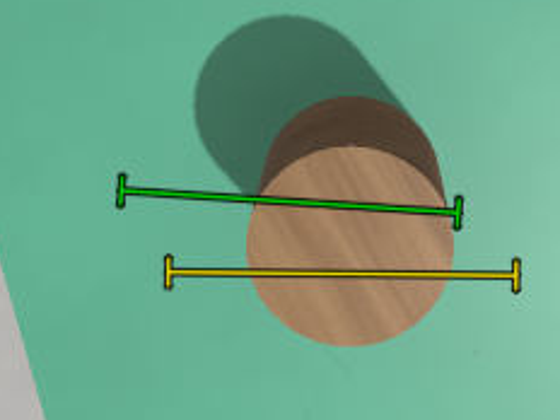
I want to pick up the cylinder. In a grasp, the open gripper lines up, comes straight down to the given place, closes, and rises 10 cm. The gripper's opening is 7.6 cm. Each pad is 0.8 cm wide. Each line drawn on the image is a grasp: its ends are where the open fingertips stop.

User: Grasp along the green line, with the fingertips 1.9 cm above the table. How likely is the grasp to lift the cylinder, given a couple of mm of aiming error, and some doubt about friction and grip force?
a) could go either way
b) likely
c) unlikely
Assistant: b
